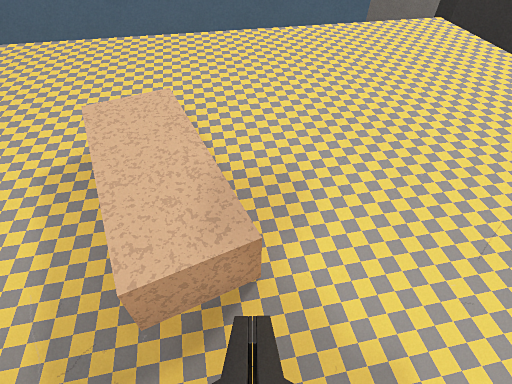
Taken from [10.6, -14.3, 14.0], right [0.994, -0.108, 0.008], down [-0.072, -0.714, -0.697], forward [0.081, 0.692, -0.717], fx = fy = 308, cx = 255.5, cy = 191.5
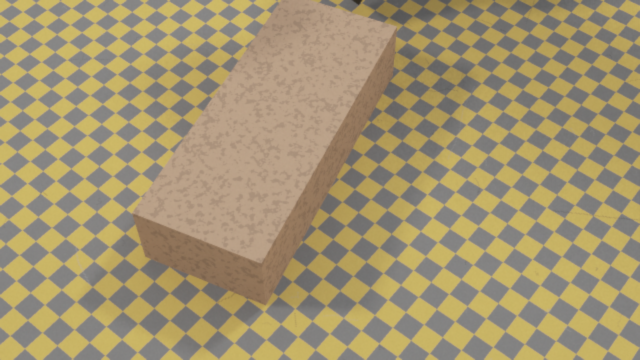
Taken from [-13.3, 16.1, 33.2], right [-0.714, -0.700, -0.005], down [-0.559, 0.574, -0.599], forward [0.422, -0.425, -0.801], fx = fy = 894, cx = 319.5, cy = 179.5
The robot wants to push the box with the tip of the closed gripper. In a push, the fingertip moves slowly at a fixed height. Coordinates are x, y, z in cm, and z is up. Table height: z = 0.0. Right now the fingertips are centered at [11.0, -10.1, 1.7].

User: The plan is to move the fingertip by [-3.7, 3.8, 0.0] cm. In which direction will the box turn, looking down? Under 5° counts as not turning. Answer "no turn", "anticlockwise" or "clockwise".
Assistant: clockwise

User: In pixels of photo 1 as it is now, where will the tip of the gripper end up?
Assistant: [164, 259]

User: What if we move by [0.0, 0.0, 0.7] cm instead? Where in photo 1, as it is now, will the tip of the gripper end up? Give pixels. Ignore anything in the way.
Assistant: [252, 329]

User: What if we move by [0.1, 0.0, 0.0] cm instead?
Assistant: [255, 335]
